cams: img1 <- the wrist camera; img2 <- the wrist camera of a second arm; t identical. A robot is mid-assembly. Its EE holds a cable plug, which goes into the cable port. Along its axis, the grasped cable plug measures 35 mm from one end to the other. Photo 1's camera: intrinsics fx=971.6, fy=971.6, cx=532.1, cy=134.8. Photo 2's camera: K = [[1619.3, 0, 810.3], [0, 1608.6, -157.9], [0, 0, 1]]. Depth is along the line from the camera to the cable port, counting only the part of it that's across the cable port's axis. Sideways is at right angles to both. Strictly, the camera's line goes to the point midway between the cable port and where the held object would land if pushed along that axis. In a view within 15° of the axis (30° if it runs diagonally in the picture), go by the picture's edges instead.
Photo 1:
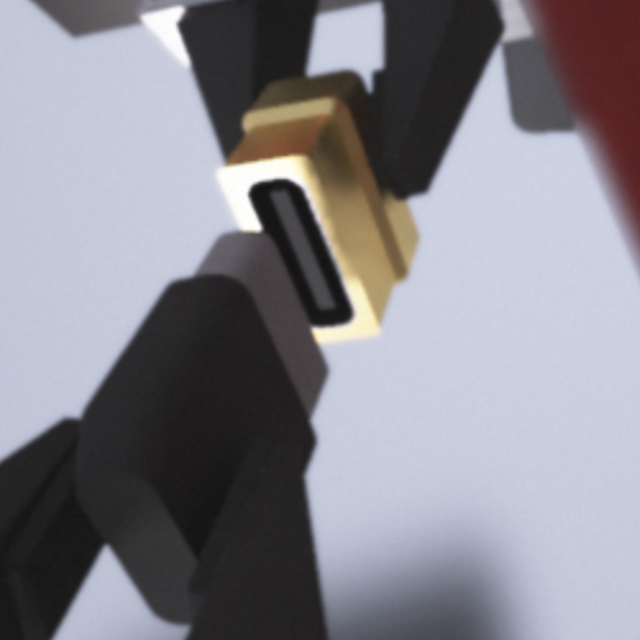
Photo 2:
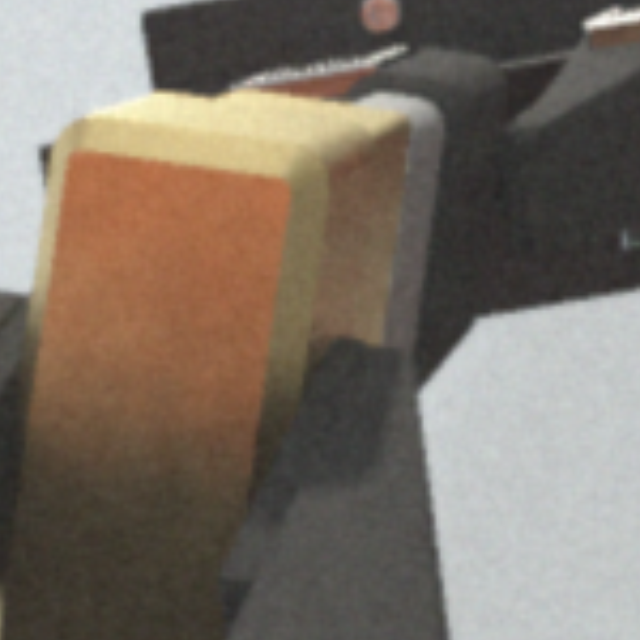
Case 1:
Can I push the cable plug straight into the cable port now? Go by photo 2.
Yes. It's lined up and straight, so guide it straight in.
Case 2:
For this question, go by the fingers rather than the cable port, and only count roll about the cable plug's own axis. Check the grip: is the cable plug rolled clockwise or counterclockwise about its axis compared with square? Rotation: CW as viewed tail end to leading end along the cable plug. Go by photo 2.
Counterclockwise
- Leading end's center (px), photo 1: [274, 309]
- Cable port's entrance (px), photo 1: [302, 255]
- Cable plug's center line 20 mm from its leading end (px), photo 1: [213, 431]
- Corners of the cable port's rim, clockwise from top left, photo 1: [239, 182], [298, 172], [360, 323], [305, 330]
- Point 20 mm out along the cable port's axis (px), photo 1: [250, 358]
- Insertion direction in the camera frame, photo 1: [0.09, -0.49, 0.87]
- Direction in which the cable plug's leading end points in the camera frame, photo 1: [0.09, -0.49, 0.87]
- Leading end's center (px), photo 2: [343, 271]
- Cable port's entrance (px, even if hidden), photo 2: [293, 310]
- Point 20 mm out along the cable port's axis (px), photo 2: [377, 245]
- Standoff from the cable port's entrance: 11.2 mm
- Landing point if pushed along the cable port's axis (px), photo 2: [292, 311]
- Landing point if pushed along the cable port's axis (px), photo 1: [301, 255]
